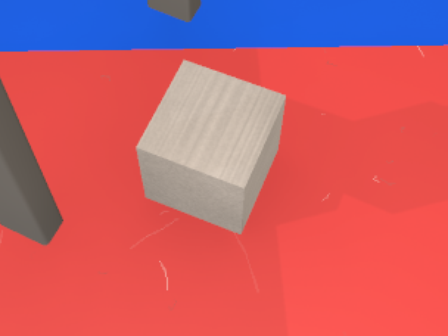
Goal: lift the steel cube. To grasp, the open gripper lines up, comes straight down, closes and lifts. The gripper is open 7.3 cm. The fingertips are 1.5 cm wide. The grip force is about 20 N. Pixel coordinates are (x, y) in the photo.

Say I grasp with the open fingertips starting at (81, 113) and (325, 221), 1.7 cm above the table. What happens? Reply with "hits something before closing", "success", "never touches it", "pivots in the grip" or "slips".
success
